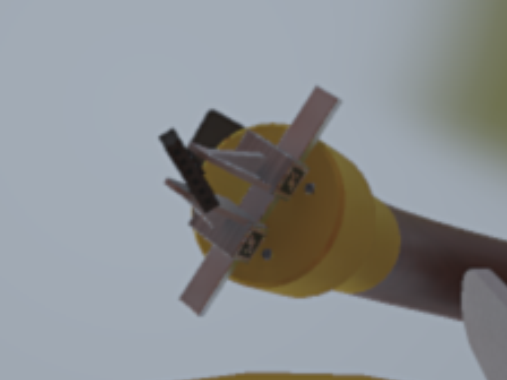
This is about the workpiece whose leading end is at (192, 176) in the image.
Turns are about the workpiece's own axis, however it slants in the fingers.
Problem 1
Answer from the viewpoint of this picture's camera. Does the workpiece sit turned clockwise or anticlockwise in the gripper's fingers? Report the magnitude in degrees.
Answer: 25.8 degrees clockwise
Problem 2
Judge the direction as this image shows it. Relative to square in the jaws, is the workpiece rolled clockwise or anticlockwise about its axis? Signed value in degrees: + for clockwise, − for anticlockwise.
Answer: 25.8
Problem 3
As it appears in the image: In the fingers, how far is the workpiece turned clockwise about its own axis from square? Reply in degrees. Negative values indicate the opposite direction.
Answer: 25.8
